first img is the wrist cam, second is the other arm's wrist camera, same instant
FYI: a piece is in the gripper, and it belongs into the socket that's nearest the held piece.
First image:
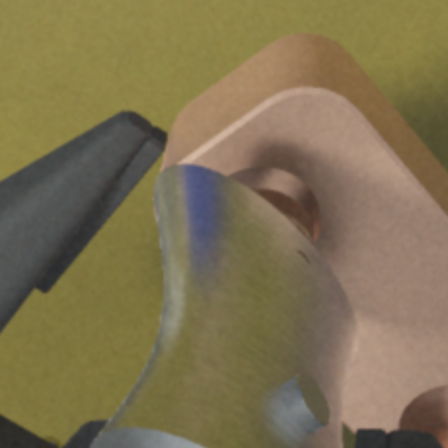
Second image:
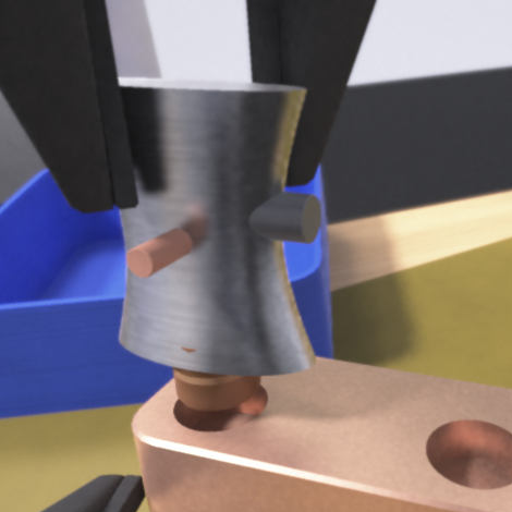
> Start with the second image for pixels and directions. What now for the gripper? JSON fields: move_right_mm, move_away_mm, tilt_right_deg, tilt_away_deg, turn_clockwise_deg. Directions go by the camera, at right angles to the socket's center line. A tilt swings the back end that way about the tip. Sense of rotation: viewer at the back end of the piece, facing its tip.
{"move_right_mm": 0.0, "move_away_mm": 0.0, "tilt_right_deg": 0, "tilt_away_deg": 0, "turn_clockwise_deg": 0}
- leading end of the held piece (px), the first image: (260, 233)
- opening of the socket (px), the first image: (261, 219)
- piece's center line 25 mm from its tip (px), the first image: (253, 398)
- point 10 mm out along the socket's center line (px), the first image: (258, 273)
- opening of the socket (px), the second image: (221, 402)
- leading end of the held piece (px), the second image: (219, 387)
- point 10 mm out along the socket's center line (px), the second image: (214, 342)
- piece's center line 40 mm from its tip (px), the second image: (184, 94)
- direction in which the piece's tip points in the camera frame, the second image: [-0.03, 0.91, 0.40]
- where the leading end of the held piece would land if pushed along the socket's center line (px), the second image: (221, 402)
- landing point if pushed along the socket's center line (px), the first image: (261, 219)
